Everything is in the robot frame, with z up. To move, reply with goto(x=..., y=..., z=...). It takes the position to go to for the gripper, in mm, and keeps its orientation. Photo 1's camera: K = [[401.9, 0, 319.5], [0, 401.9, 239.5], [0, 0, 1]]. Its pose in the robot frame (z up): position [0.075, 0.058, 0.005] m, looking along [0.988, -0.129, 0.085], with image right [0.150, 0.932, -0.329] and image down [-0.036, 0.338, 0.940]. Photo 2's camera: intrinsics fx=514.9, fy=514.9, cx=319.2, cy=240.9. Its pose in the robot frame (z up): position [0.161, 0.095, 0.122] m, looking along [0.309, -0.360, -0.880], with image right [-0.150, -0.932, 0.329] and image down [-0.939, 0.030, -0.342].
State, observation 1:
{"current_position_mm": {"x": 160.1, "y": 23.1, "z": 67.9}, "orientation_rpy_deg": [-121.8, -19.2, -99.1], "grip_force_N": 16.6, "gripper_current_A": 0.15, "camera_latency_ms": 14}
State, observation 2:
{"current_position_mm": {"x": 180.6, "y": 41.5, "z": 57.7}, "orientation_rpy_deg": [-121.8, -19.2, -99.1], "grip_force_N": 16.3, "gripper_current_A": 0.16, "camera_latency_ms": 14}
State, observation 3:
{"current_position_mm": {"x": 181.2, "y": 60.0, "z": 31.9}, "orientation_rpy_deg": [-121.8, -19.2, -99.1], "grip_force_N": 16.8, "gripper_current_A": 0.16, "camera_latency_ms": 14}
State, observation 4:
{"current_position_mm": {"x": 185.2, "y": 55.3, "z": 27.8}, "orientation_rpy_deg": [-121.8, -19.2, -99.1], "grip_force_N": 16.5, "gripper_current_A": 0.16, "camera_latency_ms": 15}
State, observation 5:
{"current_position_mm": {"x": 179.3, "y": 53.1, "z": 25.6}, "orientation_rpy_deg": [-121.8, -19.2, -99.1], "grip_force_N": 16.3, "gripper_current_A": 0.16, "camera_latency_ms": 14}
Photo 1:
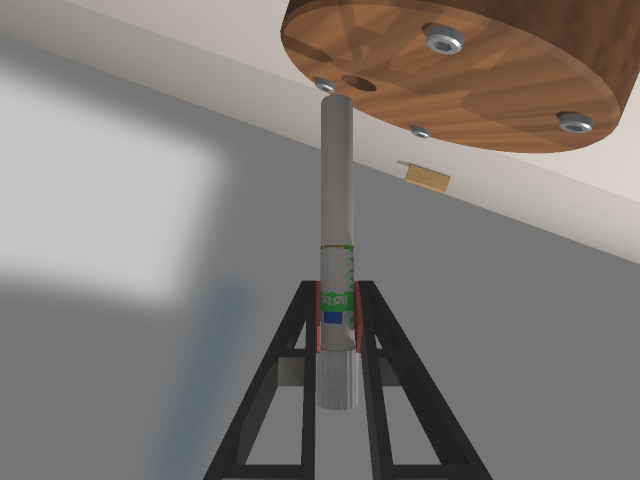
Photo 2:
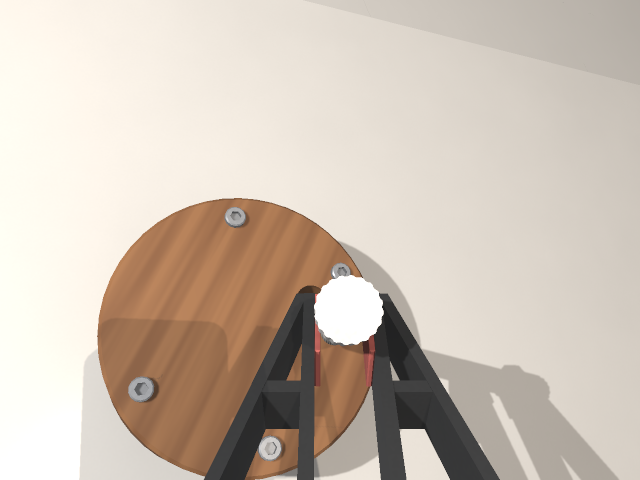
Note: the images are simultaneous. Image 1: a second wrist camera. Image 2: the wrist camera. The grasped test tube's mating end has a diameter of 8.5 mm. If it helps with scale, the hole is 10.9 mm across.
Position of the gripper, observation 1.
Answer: {"x": 160.1, "y": 23.1, "z": 67.9}
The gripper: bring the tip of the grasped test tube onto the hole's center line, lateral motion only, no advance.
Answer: goto(x=190.8, y=55.3, z=25.6)
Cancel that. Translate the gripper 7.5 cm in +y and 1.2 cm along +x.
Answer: goto(x=191.3, y=128.1, z=25.6)
